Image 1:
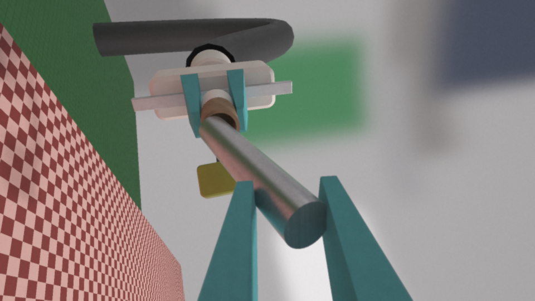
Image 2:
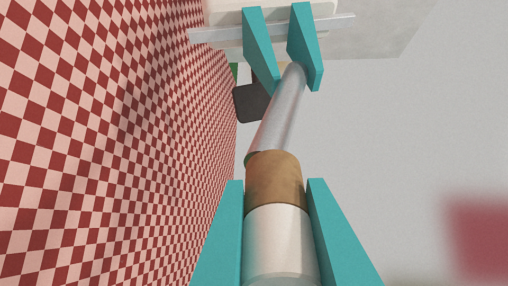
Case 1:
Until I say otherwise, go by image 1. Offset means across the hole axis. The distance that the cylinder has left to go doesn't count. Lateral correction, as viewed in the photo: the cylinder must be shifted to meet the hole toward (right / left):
Right
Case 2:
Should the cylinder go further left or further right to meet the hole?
right
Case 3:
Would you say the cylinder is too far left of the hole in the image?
Yes
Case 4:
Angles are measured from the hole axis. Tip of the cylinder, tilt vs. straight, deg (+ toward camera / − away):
-2°
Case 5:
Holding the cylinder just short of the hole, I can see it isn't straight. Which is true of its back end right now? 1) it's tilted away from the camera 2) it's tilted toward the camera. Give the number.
2
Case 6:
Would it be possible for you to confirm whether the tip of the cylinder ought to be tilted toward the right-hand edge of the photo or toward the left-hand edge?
It ought to be tilted toward the right-hand edge.
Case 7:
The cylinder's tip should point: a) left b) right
b
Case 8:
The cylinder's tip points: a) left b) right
a
